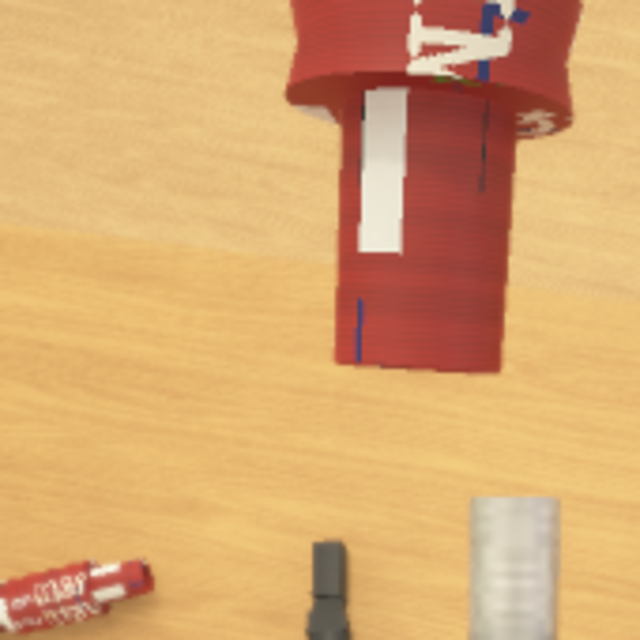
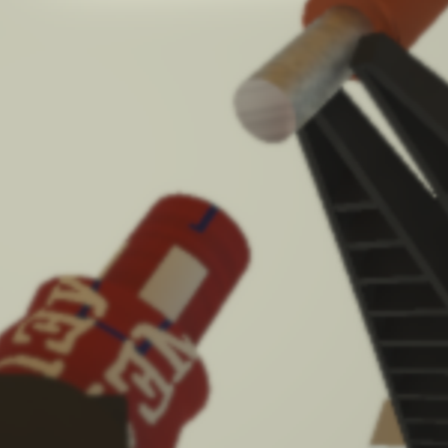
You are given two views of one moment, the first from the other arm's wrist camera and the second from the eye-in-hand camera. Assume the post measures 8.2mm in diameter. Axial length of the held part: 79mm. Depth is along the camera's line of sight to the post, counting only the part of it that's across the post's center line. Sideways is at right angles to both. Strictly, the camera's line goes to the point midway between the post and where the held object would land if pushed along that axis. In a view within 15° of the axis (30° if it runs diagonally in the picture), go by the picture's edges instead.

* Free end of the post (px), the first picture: (515, 497)
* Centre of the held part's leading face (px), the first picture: (417, 369)
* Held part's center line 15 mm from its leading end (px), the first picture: (428, 165)
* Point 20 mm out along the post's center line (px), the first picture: (520, 265)
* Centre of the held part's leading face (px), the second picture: (200, 236)
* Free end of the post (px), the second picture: (264, 111)
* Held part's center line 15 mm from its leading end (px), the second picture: (135, 327)
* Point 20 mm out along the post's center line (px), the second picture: (163, 203)
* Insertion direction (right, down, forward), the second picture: [0.63, -0.48, 0.61]
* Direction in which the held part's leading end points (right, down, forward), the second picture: [0.53, -0.59, 0.61]
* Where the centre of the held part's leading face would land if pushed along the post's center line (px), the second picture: (244, 193)
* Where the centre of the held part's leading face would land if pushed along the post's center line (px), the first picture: (416, 493)
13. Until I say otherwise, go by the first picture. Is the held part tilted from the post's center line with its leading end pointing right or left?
Left
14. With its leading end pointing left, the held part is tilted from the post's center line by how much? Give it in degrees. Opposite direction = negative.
3
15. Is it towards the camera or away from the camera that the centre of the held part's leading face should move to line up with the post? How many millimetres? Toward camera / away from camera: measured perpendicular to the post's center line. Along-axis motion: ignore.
10 mm away
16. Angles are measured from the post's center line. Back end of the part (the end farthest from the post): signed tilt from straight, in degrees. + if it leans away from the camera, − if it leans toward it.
-8°
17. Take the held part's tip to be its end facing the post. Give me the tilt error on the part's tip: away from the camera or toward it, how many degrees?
Away from the camera, 8°
